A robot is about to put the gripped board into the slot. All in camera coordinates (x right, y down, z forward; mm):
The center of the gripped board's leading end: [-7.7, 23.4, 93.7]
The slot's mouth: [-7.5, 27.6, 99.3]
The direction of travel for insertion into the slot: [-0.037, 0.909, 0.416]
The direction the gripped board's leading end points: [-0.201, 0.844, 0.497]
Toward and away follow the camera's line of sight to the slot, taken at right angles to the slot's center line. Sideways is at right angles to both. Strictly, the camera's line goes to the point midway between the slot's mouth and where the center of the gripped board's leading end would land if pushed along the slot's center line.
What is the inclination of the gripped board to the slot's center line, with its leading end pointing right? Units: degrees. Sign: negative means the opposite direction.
-9
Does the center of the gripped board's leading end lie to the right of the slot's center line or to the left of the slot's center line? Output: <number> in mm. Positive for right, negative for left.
-0.7
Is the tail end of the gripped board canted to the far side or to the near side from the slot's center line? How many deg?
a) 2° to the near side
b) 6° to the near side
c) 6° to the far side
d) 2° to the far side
b
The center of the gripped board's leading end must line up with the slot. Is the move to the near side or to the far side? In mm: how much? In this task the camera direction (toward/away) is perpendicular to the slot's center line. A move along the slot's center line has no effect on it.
Far side, 3.3 mm
